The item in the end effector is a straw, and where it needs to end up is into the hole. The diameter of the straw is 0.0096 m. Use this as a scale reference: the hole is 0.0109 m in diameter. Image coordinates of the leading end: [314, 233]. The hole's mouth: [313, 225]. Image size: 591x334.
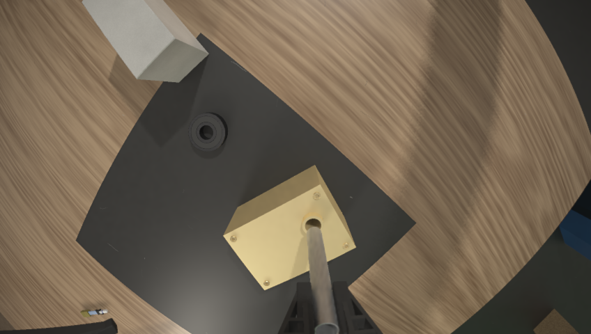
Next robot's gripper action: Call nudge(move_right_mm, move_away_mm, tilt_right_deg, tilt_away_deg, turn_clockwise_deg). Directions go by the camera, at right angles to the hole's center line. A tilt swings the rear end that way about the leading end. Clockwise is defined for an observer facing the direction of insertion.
nudge(0.0, 0.0, 0, 0, 0)
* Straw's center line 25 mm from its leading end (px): [316, 254]
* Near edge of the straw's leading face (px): [313, 226]
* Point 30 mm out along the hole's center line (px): [316, 248]
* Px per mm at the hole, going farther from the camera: 1.3
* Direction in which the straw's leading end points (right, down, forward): [0.00, -0.24, 0.97]
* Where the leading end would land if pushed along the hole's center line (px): [313, 225]
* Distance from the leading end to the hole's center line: 0.0 mm
